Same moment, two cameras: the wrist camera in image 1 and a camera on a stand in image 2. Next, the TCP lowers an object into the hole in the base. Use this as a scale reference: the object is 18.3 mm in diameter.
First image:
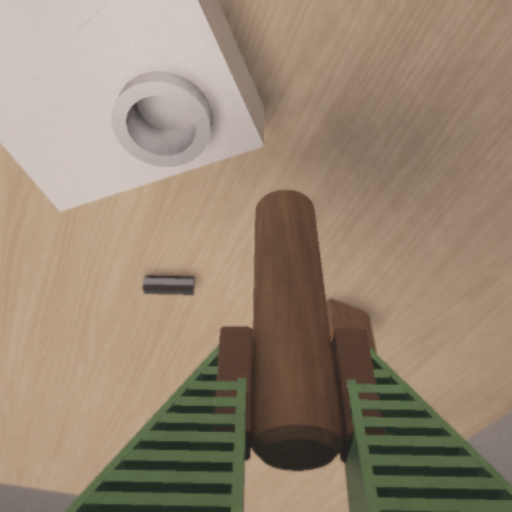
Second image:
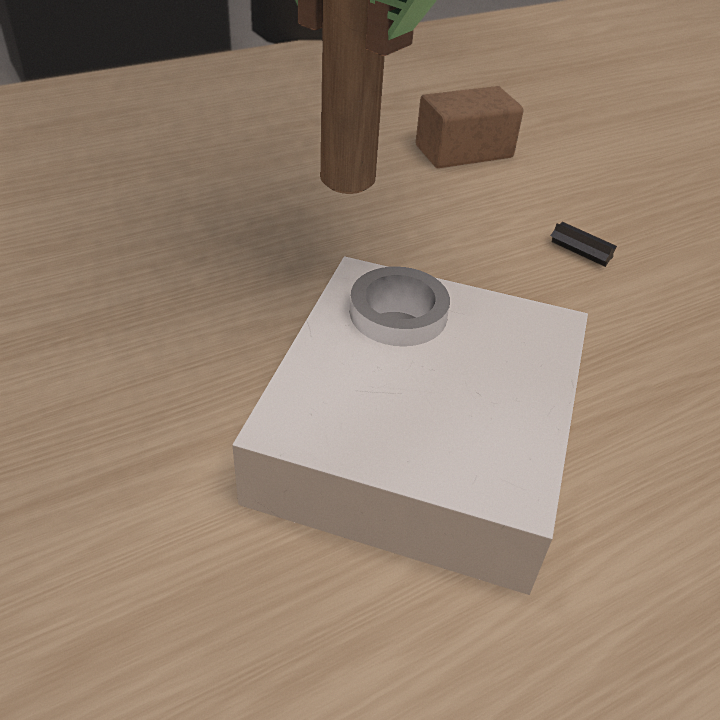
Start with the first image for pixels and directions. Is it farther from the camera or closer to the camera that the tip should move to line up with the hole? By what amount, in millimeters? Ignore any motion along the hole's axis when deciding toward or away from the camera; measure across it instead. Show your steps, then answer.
The first image: tip at (284, 208), hole at (161, 127)
The second image: tip at (347, 182), hole at (400, 296)
Let g be the gap along the axis, d the offset away from the first image's camera, and s the offset to the right in the first image
s ≈ 40.7 mm
In the first image it looks 12.1 mm out along the axis: 0.55 g + 0.81 d - 0.2 s = 12.1
In the second image it looks 35.4 mm out along the axis: 0.79 g + 0.47 d + 0.4 s = 35.4
Solving: g = 15.7 mm, d = 14.4 mm
Final answer: 14.4 mm closer
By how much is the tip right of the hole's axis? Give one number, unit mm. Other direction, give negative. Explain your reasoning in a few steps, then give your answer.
Tip at (284, 208), hole at (161, 127)
Gap along the axis ≈ 15.6 mm
Pushed straight in, it lands at (283, 178)
Its miss has a component of 126.4 px right
Scale that way ≈ 3.11 px/mm
Offset = 126.4 / 3.11 = 40.6 mm
Final answer: 40.6
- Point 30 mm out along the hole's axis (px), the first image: (142, 187)
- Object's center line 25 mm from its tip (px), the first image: (287, 269)
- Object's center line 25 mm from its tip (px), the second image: (351, 110)
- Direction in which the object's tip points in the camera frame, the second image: [-0.05, 0.73, 0.69]
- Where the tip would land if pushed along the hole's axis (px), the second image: (345, 222)
